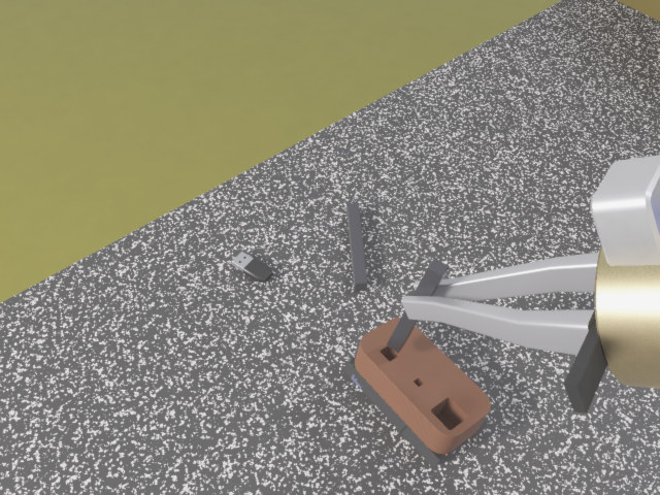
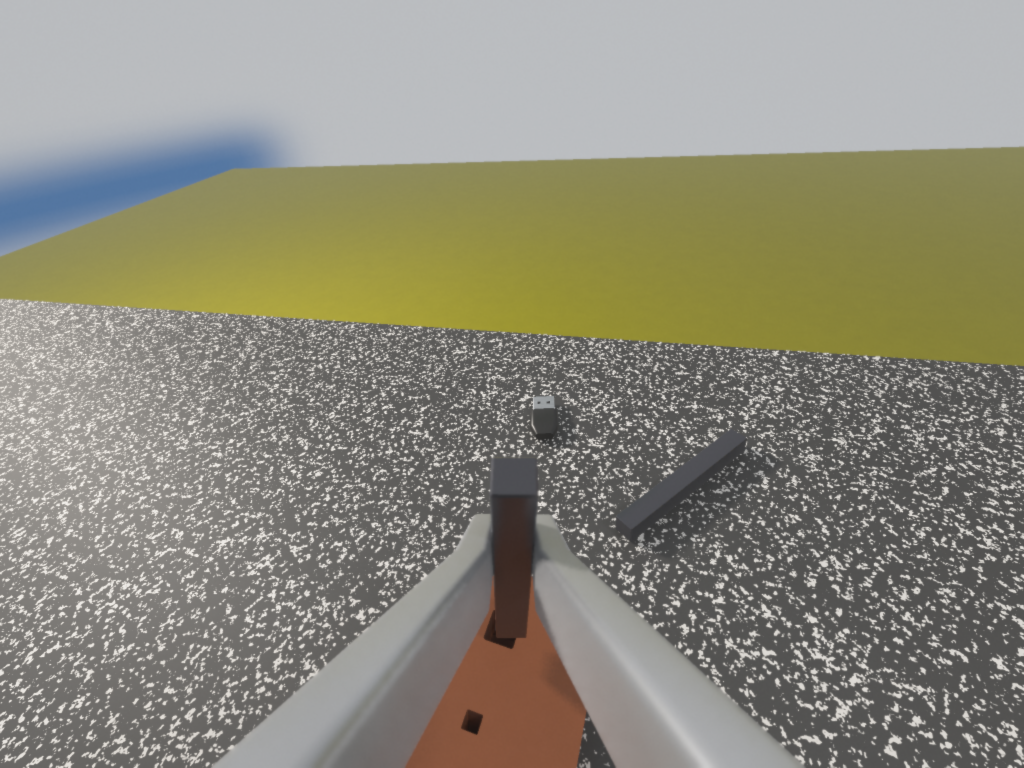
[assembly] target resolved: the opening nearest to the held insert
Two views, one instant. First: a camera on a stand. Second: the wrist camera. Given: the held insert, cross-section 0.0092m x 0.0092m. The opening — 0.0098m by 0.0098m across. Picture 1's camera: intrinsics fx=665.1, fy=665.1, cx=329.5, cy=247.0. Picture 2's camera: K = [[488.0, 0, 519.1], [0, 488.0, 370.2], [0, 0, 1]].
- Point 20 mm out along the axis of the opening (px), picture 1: (396, 333)
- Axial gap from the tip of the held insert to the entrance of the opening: 6.8 mm
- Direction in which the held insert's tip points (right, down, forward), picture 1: [-0.22, 0.63, 0.74]
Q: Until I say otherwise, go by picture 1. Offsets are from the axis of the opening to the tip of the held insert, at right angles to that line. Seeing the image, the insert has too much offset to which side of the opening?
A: The right
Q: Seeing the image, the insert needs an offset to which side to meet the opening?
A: The left
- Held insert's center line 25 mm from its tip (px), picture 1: (407, 322)
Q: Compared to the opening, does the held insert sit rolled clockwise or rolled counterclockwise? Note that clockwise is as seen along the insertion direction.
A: Counterclockwise
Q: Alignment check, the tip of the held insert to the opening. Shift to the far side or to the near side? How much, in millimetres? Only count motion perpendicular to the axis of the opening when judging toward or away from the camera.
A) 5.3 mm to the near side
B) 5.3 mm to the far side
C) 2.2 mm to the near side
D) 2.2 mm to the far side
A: C
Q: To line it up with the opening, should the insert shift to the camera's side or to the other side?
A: the camera's side
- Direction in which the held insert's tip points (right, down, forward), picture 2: [-0.02, 0.71, 0.70]
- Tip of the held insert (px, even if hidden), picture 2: (511, 622)
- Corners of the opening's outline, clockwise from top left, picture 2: (493, 609), (522, 618), (512, 649), (482, 639)
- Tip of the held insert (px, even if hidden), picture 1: (395, 344)
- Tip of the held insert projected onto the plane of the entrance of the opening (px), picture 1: (393, 351)
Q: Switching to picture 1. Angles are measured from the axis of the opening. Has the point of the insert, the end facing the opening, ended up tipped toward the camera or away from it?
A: Away from it
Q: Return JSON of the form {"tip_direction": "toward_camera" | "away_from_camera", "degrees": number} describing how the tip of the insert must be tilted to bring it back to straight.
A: {"tip_direction": "toward_camera", "degrees": 3}
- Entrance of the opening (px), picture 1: (389, 352)
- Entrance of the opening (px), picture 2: (502, 628)
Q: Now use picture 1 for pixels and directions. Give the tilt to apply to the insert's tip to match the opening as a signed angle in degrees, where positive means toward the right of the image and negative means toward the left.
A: +5°
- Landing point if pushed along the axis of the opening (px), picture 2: (510, 632)
